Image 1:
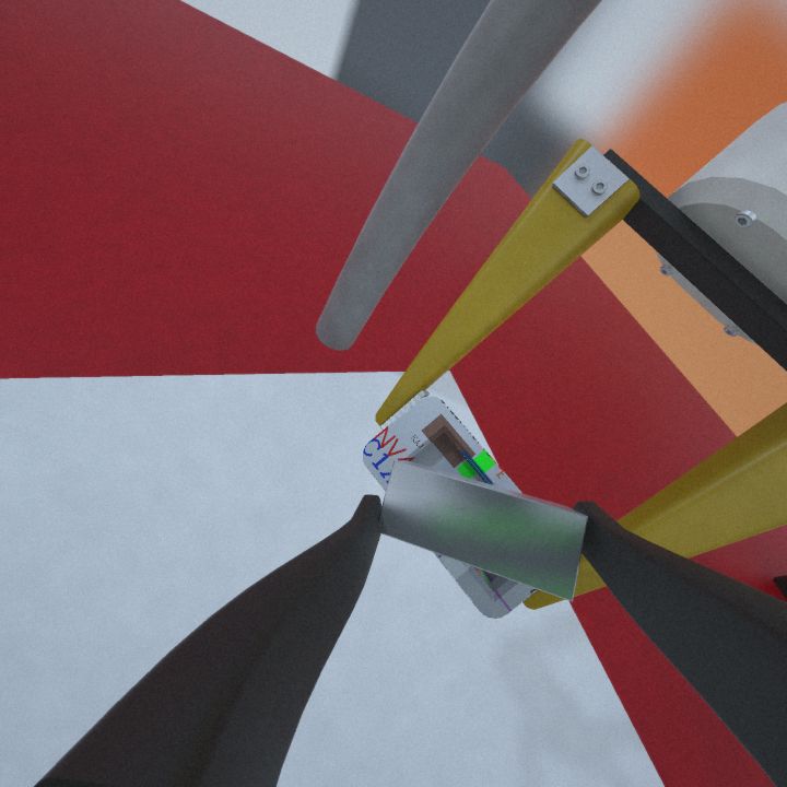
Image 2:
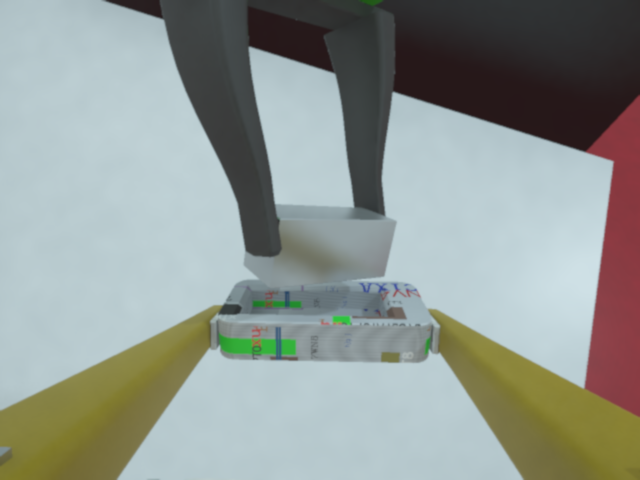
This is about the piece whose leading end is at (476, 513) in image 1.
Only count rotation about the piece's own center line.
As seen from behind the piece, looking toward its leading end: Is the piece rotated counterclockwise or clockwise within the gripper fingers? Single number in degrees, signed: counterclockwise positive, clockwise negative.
-14
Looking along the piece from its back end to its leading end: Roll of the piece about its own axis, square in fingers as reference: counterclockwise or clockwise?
clockwise
